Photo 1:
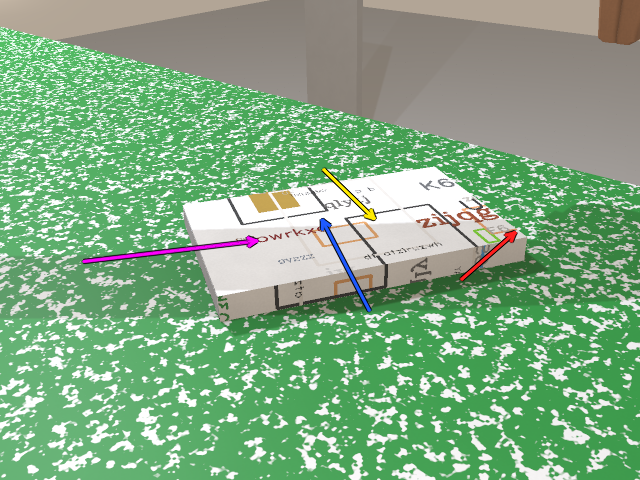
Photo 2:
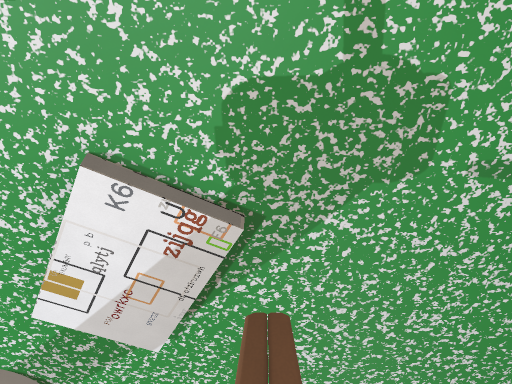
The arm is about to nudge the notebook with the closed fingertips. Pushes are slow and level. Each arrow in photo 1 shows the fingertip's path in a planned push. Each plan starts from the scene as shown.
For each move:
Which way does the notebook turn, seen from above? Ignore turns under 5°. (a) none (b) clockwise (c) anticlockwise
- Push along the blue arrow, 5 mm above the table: b
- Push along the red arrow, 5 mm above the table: c
